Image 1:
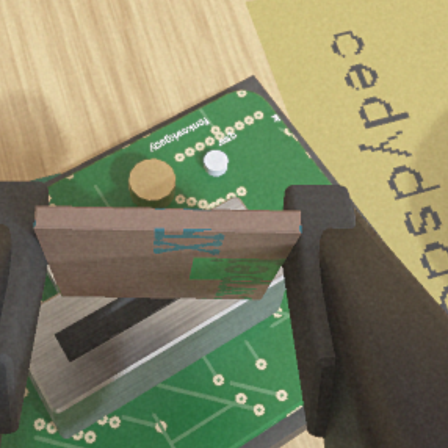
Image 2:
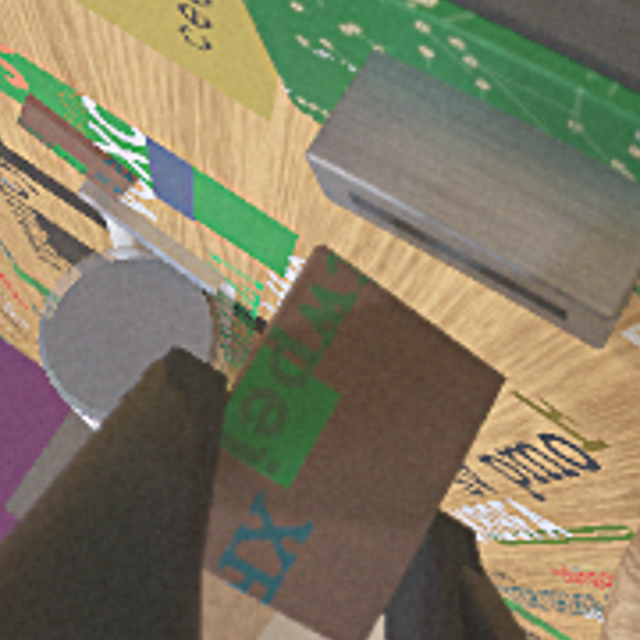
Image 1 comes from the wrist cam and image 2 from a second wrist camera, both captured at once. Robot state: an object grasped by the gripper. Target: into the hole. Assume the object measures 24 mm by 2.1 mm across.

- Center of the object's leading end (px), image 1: (161, 289)
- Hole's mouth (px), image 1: (151, 296)
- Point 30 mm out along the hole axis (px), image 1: (149, 191)
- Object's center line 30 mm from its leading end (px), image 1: (167, 224)
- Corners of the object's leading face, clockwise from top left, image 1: (62, 279), (260, 282), (260, 300), (61, 296)
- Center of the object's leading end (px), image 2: (414, 313)
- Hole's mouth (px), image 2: (456, 254)
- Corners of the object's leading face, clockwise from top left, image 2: (315, 245), (323, 242), (507, 377), (496, 377)
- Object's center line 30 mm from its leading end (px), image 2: (264, 580)
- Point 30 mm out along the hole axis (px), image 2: (301, 505)
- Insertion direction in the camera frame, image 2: [0.53, -0.85, 0.07]
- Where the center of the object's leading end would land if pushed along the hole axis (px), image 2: (454, 247)
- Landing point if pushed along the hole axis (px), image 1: (161, 312)
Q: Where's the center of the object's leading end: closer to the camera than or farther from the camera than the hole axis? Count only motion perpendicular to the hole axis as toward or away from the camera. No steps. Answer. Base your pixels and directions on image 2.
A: Closer
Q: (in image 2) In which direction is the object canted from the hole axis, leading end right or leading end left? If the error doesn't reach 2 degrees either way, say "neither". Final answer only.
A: Left
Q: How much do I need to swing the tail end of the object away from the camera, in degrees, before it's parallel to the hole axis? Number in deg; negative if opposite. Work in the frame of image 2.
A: 9
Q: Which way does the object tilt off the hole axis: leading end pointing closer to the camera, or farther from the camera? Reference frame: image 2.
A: Farther
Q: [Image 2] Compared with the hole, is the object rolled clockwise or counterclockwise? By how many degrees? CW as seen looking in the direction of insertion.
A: Clockwise, 32 degrees
